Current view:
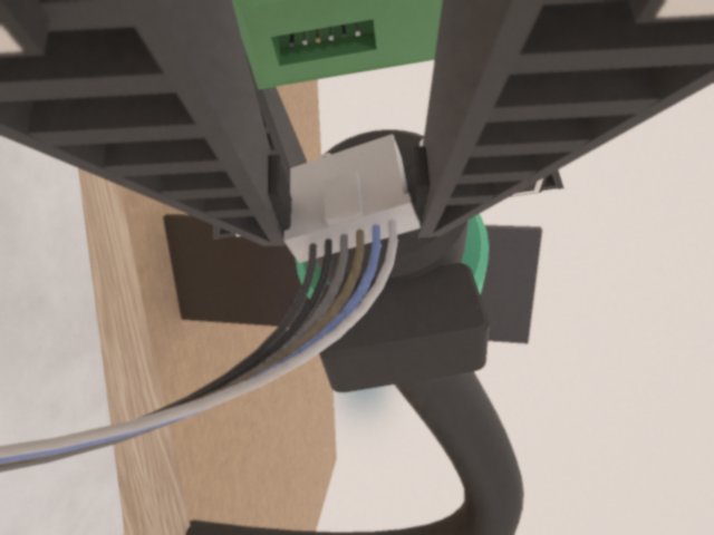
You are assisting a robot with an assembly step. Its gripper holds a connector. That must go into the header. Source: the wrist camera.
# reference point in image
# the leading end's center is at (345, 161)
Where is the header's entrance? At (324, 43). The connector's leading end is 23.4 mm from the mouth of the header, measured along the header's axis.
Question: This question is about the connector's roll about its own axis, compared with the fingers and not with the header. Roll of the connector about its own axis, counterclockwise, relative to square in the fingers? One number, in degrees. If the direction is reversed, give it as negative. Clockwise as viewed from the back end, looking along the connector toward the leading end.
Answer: 18
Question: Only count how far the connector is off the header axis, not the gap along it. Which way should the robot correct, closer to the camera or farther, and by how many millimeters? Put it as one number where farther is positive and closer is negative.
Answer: -9 mm
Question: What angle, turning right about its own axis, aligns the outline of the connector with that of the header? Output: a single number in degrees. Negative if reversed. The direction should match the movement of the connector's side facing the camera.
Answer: 11
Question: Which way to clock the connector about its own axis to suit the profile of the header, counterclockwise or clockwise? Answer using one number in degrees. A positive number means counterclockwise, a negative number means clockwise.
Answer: -11
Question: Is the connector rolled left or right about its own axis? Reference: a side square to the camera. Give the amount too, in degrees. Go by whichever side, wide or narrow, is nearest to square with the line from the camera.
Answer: left, 17°
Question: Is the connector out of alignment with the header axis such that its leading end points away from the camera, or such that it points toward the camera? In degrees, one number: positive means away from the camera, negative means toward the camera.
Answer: 0
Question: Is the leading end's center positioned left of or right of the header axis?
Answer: right
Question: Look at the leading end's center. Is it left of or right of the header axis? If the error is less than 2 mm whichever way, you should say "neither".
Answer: right
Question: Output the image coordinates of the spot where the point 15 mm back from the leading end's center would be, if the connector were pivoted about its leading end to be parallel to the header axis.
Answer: (350, 225)
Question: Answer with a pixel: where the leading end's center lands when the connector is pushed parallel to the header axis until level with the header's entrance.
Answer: (340, 85)
